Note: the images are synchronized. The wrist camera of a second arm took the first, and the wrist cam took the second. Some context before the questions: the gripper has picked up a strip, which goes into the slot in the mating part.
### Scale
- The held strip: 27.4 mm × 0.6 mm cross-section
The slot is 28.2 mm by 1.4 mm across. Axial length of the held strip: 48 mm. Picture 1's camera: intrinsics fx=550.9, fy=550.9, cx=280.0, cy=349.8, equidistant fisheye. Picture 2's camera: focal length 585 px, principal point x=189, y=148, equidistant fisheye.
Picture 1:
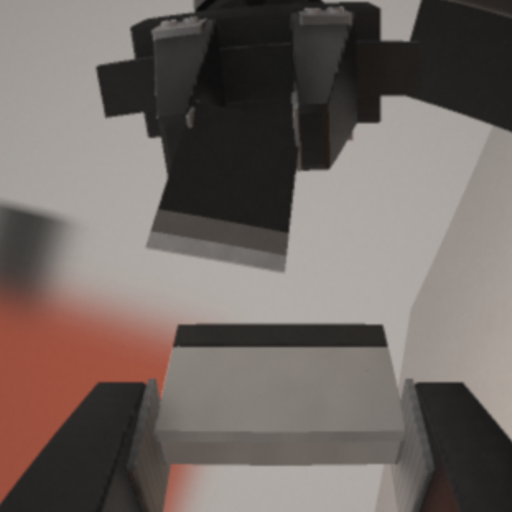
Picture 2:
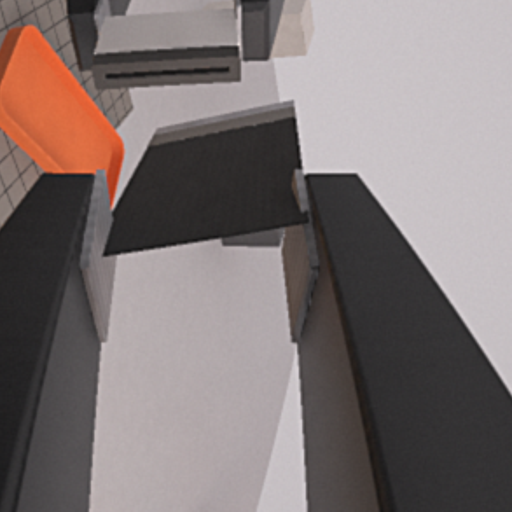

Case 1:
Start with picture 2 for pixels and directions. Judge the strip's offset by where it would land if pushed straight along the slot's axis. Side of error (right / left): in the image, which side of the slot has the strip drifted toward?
Right
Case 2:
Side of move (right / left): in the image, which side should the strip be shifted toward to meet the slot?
Left
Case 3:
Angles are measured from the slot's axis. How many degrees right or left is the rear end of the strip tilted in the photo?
7° left.
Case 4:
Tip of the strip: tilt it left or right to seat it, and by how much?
Left by 7°
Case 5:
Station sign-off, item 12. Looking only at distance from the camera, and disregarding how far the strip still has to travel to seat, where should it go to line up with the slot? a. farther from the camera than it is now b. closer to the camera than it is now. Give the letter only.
a
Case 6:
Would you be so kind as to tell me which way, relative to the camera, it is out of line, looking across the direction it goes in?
Toward the camera
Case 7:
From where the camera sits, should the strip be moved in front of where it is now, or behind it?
behind
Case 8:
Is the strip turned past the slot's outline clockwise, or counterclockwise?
counterclockwise
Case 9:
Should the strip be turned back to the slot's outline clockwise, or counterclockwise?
clockwise
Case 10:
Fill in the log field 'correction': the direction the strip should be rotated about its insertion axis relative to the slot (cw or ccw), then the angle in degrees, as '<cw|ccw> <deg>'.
cw 12
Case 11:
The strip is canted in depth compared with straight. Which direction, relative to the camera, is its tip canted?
Away from the camera
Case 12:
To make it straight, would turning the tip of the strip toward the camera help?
Yes
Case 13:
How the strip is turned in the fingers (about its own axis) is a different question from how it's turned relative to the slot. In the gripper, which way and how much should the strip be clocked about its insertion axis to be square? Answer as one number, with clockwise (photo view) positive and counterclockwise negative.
15°
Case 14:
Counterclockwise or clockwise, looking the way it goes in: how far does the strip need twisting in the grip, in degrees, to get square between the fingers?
clockwise, 15 degrees
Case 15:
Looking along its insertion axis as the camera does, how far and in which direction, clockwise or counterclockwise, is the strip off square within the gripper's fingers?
It's 15° counterclockwise off square in the fingers.
